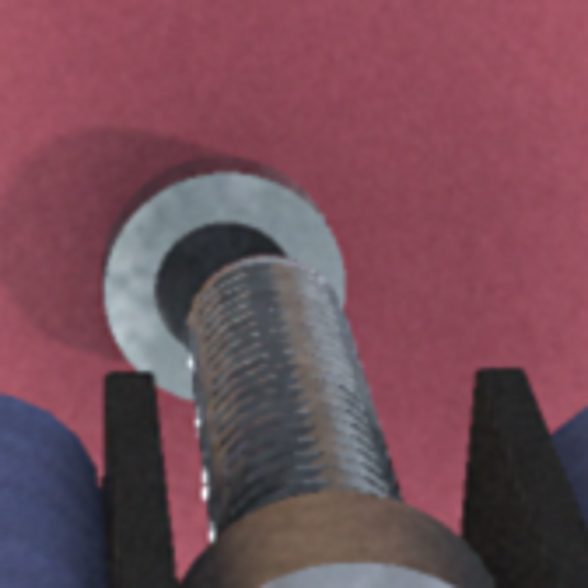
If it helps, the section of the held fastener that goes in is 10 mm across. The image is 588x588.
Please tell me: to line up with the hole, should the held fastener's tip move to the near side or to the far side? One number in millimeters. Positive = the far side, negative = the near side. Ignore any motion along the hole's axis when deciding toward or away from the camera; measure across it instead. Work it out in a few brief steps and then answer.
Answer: Tip at [265, 327], hole at [225, 290]
Gap along the axis ≈ 28.1 mm
Pushed straight in, it lands at [227, 210]
Its miss has a component of 75.6 px to the near side
Scale that way ≈ 12.91 px/mm
Offset = 75.6 / 12.91 = 5.9 mm
Answer: +5.9
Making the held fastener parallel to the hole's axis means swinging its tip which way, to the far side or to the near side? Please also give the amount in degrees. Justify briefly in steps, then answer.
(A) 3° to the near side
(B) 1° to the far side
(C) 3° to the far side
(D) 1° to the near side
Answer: If it were straight, the held fastener would be seen about 19° from end-on
It's seen about 22° from end-on
Its rear end leans 22 - 19 = 3° to the far side, so its tip points to the near side
Answer: C
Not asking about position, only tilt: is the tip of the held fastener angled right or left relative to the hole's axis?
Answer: Right
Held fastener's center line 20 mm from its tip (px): [295, 466]
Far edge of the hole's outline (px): [244, 354]
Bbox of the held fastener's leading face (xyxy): [188, 254, 342, 398]
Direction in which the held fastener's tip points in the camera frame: [0.01, -0.28, 0.96]
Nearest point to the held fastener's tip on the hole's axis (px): [262, 421]
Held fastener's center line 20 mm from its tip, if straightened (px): [303, 443]
